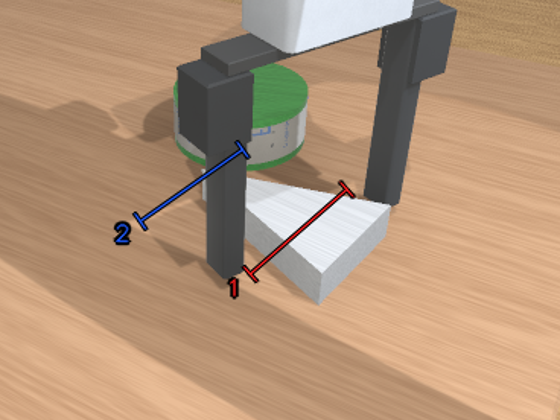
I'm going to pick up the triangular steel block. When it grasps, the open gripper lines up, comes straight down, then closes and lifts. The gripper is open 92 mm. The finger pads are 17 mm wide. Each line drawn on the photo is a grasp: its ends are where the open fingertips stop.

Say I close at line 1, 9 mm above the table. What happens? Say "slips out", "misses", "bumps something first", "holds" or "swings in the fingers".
holds
